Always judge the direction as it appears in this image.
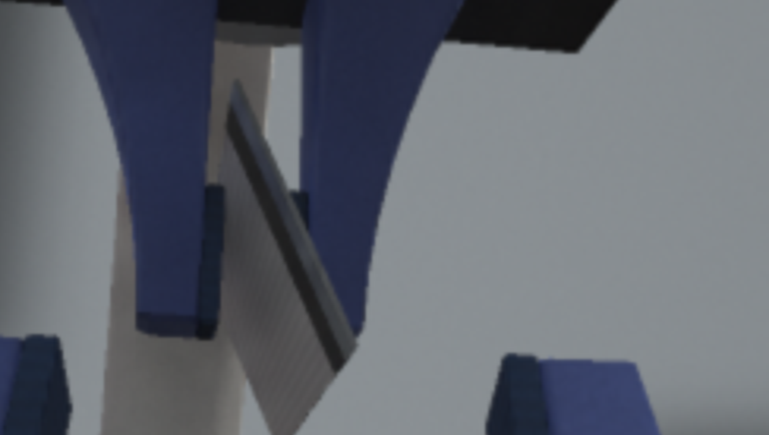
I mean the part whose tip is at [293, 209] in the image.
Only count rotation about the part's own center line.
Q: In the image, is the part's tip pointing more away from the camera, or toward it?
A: toward
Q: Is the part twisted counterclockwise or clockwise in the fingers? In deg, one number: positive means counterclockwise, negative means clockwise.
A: 25
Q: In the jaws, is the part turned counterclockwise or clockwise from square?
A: counterclockwise
